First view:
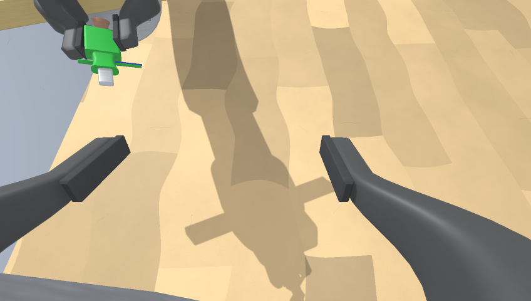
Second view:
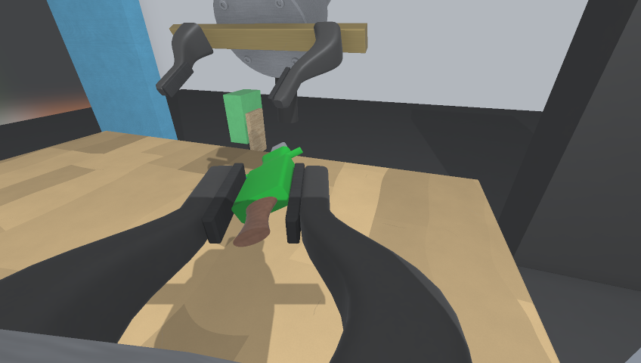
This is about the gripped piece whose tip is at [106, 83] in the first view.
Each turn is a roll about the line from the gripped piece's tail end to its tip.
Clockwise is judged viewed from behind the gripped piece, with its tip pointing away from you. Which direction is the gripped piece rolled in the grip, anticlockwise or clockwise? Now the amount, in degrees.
Anticlockwise, 26°
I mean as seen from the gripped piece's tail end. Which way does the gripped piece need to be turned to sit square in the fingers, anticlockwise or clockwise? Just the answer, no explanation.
Clockwise
